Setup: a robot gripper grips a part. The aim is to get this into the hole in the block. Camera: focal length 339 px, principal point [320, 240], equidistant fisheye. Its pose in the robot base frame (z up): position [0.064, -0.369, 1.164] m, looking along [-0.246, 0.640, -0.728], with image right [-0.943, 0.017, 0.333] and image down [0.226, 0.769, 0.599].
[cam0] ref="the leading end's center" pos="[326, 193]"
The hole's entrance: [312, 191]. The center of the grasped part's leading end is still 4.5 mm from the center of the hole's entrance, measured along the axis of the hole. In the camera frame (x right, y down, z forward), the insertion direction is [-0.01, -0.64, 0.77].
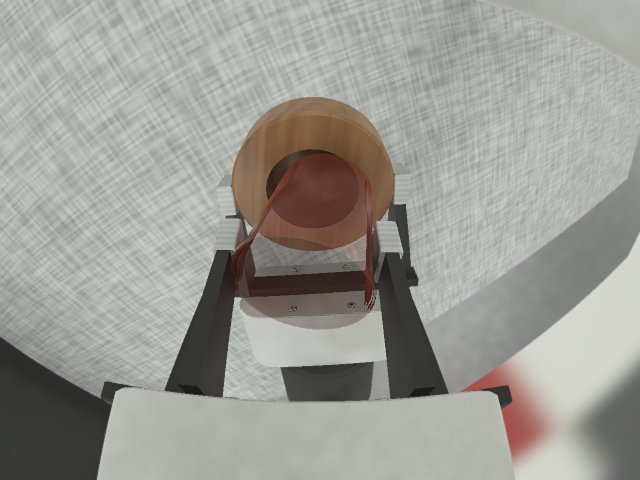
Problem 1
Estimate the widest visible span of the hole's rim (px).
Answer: 93
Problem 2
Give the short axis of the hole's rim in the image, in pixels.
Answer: 79
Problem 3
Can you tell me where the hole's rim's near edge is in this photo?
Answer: [311, 149]
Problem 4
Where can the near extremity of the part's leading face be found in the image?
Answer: [326, 153]
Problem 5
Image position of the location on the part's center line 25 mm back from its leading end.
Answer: [316, 228]
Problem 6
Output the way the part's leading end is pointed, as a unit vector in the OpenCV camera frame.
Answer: [0.18, -0.69, 0.70]
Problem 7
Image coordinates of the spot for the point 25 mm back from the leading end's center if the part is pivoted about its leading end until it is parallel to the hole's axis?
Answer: [328, 225]
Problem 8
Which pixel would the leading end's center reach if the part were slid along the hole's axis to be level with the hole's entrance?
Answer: [326, 188]
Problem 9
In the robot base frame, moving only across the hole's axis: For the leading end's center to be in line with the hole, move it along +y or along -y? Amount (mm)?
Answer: 1.8 mm +y
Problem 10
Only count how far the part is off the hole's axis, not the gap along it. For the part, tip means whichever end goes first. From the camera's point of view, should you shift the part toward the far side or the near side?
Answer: The far side
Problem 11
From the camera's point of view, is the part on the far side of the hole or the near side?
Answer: The near side
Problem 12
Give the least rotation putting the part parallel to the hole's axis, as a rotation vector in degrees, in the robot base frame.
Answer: [4, -11, -2]
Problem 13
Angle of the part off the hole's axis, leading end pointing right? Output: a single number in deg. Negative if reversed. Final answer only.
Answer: 10.6
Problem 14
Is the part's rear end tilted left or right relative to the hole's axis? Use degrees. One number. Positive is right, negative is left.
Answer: -10.6
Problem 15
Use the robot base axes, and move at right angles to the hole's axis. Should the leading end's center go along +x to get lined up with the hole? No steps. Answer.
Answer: Yes
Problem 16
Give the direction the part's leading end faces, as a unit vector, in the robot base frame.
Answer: [-0.50, -0.08, -0.86]
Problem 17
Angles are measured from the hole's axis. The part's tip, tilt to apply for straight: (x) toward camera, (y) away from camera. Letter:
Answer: y
